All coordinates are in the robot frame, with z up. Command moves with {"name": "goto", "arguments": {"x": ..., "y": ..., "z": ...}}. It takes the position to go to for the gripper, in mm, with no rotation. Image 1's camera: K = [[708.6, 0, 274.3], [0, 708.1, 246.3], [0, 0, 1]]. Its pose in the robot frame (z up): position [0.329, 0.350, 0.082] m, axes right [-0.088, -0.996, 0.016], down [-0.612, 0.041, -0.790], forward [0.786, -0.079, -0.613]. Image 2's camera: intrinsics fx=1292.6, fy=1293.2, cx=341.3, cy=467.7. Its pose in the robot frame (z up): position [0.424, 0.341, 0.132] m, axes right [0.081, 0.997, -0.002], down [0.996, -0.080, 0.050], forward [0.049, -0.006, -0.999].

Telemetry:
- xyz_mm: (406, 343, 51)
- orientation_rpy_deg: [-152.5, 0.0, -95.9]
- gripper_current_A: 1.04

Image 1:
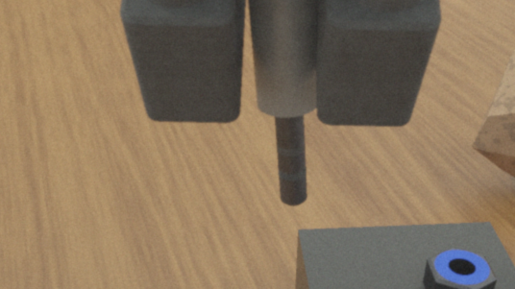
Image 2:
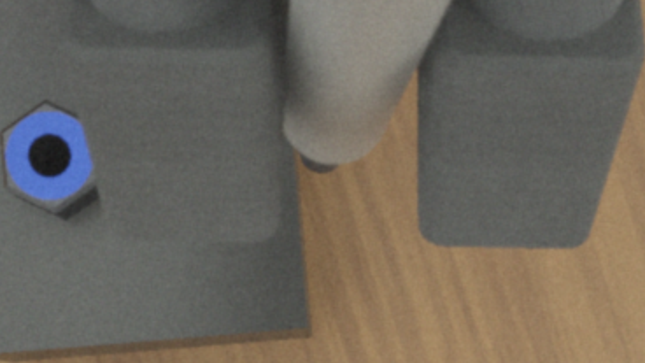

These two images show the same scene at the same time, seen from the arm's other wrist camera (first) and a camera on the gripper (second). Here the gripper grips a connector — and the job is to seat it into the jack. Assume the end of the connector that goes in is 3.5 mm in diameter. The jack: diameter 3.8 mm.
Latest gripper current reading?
1.04 A
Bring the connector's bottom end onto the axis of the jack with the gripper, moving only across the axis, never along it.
{"name": "goto", "arguments": {"x": 403, "y": 320, "z": 51}}
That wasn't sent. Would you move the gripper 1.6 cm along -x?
{"name": "goto", "arguments": {"x": 390, "y": 343, "z": 51}}
